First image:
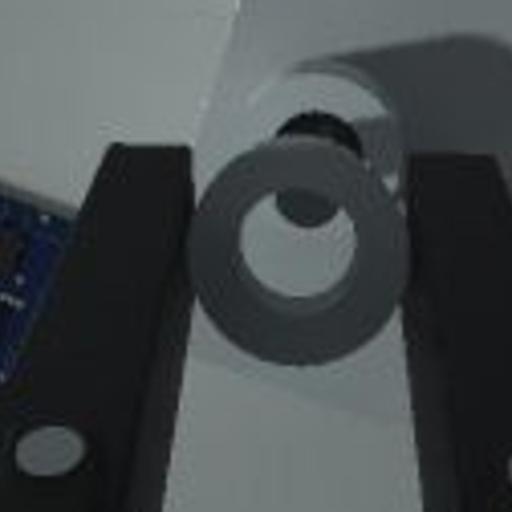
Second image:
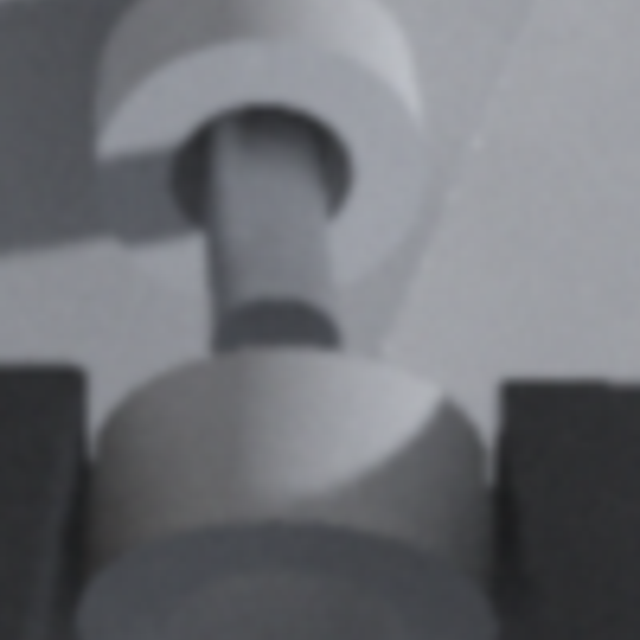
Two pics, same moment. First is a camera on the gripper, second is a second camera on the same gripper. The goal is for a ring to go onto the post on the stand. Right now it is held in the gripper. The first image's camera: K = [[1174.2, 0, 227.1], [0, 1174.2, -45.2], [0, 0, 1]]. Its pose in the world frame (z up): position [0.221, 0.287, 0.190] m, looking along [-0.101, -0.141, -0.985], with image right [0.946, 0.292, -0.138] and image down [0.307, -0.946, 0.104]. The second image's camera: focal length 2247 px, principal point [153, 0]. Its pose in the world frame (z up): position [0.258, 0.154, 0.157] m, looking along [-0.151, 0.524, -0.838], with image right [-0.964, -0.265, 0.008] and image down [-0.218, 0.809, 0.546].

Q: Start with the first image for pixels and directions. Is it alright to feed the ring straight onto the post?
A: No. Swing the ring's rear end 13° away from the camera, pivoting on its leading end. Then guide it straight on.
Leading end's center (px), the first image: [297, 238]
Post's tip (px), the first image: [307, 195]
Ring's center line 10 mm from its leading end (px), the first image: [297, 251]
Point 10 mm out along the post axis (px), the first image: [301, 222]
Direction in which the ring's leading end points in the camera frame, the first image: [0.06, 0.11, 0.99]
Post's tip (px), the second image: [275, 347]
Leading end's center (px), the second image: [289, 461]
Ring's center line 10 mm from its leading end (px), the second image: [286, 619]
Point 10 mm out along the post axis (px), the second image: [284, 463]
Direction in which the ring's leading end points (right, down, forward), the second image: [0.06, -0.71, 0.70]
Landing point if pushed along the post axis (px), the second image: [279, 330]
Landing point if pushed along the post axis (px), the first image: [305, 206]
